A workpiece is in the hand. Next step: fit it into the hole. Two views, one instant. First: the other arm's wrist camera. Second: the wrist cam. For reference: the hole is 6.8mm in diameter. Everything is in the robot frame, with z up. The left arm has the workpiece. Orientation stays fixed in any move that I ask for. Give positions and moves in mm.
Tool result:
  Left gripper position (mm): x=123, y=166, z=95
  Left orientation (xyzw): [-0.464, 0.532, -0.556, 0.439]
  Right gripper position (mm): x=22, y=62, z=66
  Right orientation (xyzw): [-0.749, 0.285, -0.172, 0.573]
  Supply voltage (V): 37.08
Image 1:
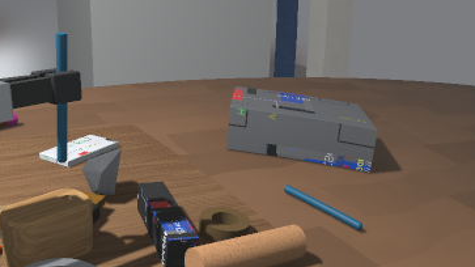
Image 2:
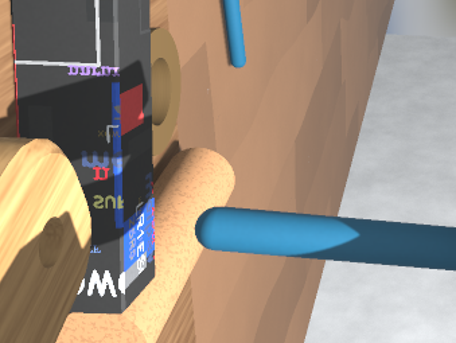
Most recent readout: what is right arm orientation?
[-0.749, 0.285, -0.172, 0.573]
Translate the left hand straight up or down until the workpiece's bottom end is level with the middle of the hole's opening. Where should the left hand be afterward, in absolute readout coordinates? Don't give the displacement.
x=123, y=166, z=75
